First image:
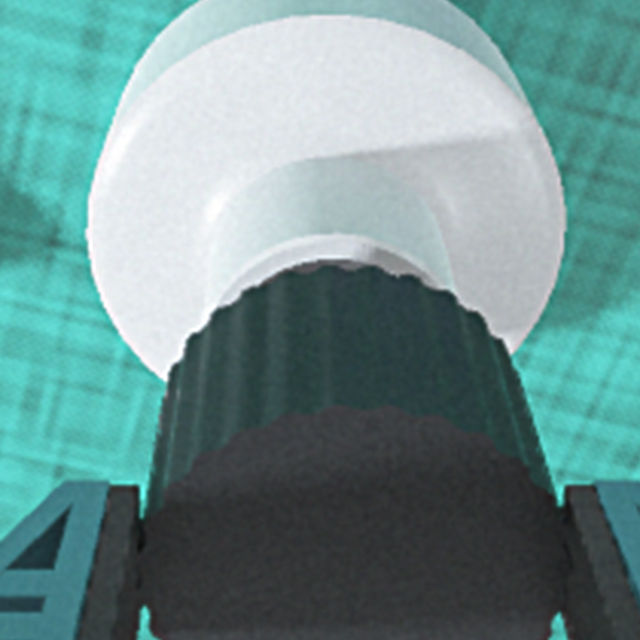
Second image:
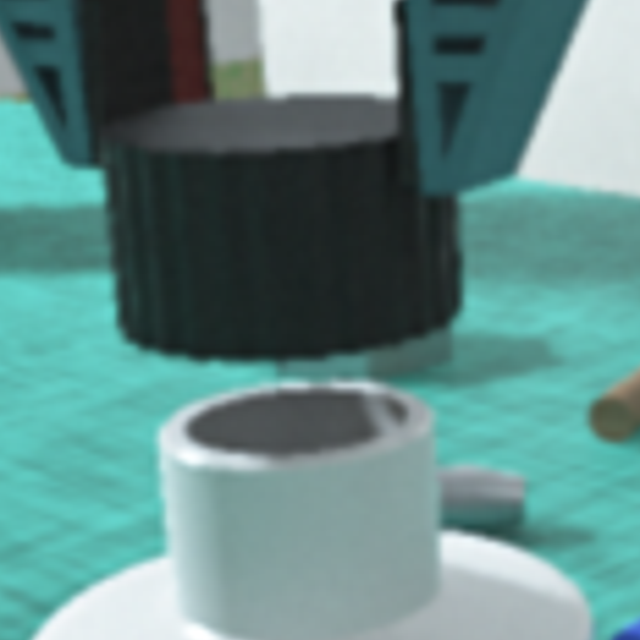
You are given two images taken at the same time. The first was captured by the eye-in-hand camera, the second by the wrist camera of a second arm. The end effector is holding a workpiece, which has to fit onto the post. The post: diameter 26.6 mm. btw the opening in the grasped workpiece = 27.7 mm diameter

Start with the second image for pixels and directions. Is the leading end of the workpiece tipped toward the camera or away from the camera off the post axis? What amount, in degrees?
0°

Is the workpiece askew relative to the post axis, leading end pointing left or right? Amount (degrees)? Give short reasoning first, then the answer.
Leading end at [293, 315]
10 mm back along its center line: [285, 214]
If it were straight, that would be at [285, 214]
The difference has a component of 0.0 px left
At about 10.66 px/mm, that's 0.0 / 10.66 = 0.0 mm
Its tail end leans asin(0.0 / 10) = 0° that way
=> 0°

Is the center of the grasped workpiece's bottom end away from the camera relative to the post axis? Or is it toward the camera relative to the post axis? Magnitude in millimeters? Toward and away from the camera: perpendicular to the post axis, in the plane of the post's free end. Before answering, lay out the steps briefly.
The second image: leading end at [293, 315], post at [296, 419]
The first image: leading end at [342, 421], post at [333, 353]
Let g be the gap along the axis, d the offset away from the second image's camera, and s the offset to the right in the second image
s ≈ 0.4 mm
In the second image it looks 10.0 mm out along the axis: 0.95 g + 0.3 d = 10.0
In the first image it looks 6.1 mm out along the axis: 0.57 g - 0.69 d - 0.44 s = 6.1
Solving: g = 10.6 mm, d = -0.3 mm
=> Toward, 0.3 mm
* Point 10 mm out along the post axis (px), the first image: [336, 417]
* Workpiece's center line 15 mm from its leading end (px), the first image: [350, 542]
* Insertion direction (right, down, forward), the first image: [0.00, -0.41, 0.91]
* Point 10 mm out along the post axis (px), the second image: [289, 321]
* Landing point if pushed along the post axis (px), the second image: [300, 420]
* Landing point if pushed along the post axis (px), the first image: [337, 353]
